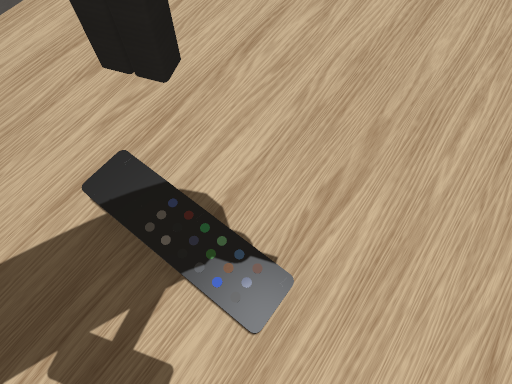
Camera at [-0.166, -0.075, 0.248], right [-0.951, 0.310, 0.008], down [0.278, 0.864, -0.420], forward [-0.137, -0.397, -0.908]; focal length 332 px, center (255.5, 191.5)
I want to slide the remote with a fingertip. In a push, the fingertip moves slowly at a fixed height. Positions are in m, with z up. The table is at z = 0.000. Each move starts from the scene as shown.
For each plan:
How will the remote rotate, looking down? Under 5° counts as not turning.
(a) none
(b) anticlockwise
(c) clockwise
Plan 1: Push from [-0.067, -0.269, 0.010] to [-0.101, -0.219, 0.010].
a
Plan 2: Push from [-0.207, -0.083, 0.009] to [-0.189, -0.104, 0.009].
a
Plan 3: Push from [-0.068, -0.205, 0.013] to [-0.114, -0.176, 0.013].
c
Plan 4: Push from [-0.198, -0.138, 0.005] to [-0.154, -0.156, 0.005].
c
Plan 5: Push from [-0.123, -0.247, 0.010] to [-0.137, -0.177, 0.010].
b
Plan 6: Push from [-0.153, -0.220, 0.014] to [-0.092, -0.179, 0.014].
b
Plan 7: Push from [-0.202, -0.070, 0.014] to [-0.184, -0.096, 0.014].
a
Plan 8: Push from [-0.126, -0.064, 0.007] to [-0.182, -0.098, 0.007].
b
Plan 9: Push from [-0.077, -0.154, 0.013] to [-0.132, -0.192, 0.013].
c
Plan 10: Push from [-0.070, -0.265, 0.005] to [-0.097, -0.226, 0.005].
a
